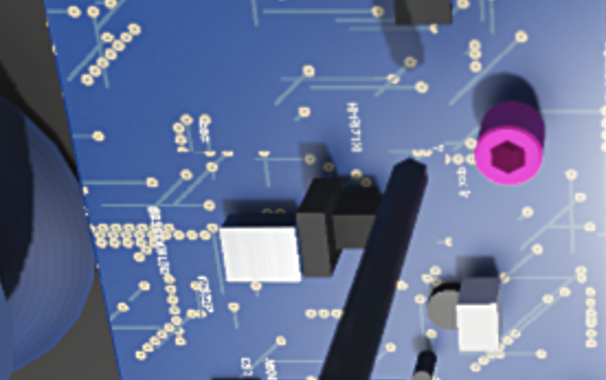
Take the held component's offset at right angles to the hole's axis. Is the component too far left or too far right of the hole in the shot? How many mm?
Left, 12 mm
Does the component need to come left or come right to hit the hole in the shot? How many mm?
Right, 12 mm
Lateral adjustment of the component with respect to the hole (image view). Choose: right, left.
Right
